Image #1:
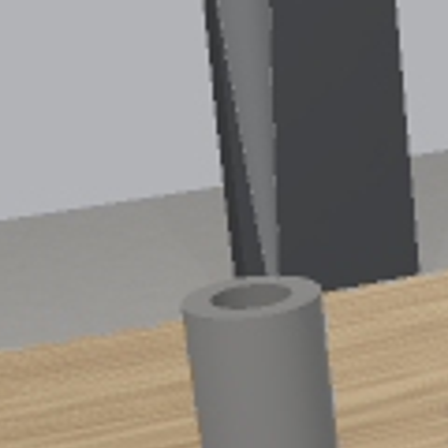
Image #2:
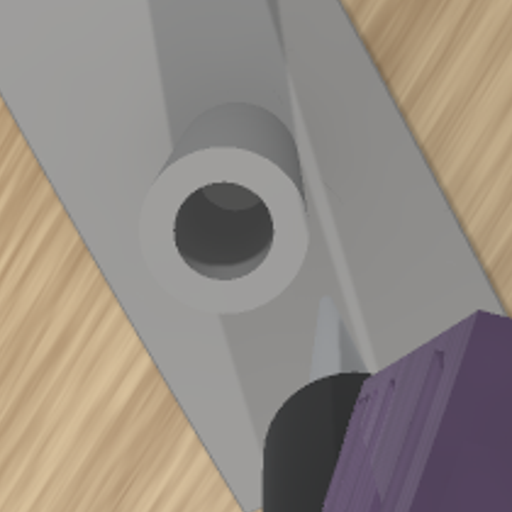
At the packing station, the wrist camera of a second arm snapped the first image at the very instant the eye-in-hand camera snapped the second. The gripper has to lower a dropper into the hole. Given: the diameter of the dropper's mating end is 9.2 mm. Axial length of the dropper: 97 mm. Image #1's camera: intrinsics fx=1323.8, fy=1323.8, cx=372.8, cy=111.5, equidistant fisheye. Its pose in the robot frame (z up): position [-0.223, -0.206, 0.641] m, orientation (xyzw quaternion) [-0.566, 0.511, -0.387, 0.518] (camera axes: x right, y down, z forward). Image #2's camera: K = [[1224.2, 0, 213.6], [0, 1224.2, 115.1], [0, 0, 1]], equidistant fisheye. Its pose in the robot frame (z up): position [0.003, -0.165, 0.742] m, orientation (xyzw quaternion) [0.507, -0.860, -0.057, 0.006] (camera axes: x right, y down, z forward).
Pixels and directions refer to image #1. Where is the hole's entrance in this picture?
[251, 296]
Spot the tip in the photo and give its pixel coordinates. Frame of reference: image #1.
[273, 279]
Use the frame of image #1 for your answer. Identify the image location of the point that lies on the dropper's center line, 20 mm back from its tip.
[259, 151]
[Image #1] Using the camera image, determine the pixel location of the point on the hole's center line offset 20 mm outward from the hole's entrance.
[237, 178]
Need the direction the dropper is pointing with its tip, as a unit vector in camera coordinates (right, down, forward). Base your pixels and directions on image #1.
[0.09, 0.98, 0.16]
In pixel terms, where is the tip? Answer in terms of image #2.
[326, 302]
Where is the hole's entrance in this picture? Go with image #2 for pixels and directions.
[223, 231]
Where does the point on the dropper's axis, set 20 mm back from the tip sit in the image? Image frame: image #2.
[333, 346]
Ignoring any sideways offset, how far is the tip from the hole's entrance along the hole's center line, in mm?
7.0 mm
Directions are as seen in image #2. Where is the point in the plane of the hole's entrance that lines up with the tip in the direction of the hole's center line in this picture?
[324, 289]
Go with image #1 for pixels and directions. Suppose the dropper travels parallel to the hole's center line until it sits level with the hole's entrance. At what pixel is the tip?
[278, 322]
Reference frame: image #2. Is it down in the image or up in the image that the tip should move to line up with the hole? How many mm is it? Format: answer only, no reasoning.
8.1 mm up
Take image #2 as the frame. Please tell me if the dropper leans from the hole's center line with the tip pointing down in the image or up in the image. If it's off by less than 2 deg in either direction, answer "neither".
neither
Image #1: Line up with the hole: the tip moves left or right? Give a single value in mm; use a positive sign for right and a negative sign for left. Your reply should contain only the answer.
-3.8
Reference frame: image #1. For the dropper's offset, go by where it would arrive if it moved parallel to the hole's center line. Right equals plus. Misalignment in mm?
3.8 mm
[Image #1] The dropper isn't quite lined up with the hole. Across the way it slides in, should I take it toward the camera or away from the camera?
away
